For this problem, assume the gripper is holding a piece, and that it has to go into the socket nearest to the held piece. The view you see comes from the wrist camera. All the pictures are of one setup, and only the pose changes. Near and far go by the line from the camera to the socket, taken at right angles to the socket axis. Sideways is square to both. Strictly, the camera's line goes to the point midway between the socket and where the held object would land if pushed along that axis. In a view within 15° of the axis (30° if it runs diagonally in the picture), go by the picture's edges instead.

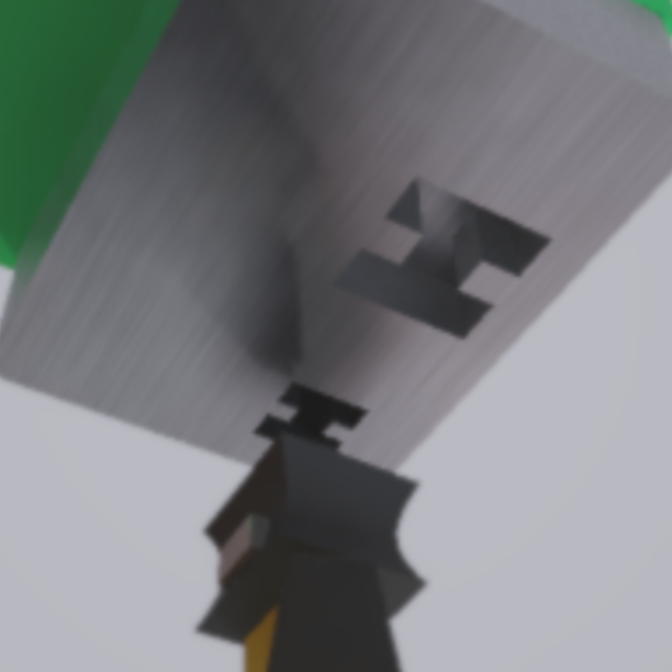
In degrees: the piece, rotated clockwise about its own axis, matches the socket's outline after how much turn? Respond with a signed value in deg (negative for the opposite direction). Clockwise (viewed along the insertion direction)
0
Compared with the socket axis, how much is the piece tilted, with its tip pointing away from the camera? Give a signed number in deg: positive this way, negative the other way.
0
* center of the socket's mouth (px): [310, 422]
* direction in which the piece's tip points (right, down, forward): [0.00, -0.67, 0.74]

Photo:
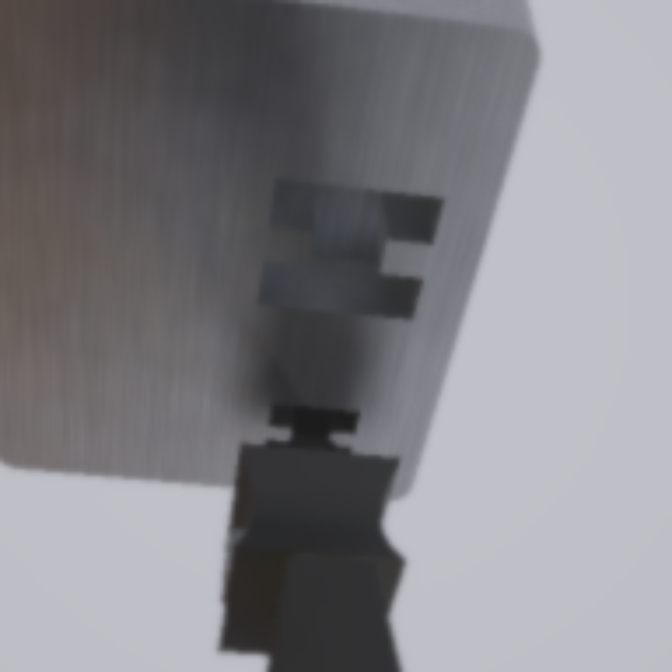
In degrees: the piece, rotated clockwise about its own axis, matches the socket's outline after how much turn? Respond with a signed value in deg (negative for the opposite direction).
0
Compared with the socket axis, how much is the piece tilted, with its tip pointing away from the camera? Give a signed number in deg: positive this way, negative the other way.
0
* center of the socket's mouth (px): [310, 437]
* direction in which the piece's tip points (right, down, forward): [0.00, -0.68, 0.73]

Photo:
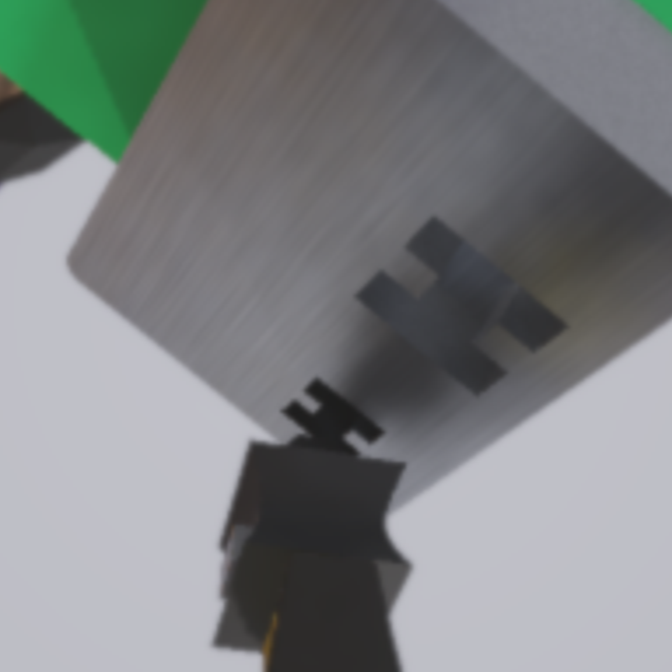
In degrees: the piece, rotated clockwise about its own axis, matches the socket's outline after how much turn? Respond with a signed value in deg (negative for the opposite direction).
16
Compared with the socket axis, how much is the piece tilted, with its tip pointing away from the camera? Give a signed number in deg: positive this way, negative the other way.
13
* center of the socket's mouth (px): [331, 421]
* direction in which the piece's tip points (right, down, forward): [0.00, -0.68, 0.73]

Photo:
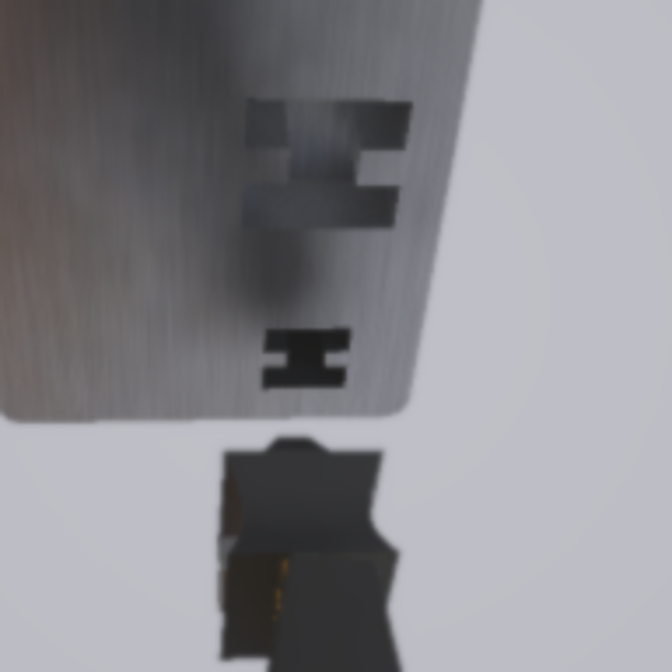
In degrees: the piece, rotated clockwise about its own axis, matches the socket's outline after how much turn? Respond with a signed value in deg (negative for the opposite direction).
-1
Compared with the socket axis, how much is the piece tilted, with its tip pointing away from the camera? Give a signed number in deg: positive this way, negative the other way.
0
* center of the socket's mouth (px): [305, 359]
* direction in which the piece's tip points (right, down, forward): [-0.09, -0.68, 0.73]
